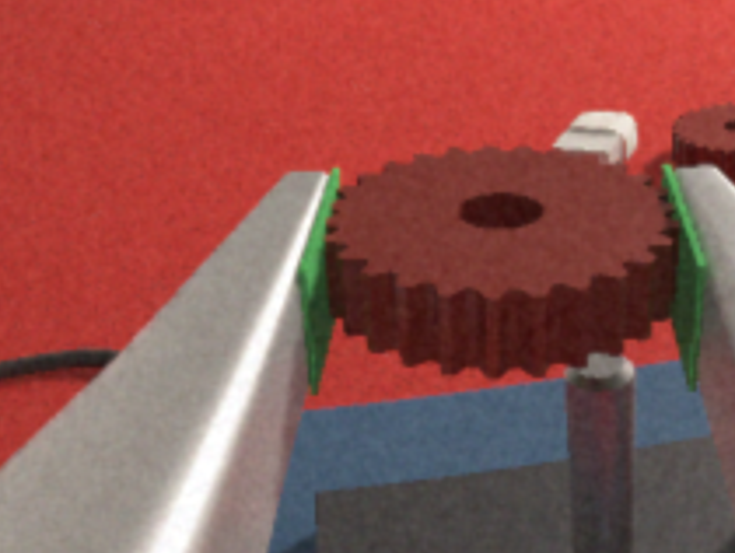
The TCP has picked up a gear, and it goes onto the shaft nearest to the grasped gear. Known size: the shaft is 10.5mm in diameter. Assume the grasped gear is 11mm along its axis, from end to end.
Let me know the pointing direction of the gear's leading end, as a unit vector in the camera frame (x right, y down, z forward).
[0.02, 0.95, 0.30]
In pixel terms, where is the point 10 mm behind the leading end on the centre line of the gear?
(500, 218)
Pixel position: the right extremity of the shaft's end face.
(624, 361)
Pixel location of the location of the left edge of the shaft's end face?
(573, 365)
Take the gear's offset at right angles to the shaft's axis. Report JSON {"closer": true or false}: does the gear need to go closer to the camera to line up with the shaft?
{"closer": false}
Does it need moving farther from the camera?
Yes.
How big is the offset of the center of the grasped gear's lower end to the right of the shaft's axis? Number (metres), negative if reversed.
-0.0133
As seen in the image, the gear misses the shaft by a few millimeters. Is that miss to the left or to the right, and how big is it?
To the left, 13.3 mm
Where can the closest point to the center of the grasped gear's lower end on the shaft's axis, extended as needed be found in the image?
(595, 255)
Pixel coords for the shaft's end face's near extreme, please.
(600, 377)
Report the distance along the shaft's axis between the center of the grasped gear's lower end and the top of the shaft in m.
0.0182 m
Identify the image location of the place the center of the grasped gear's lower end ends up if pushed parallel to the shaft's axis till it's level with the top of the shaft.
(509, 394)
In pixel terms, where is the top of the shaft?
(599, 363)
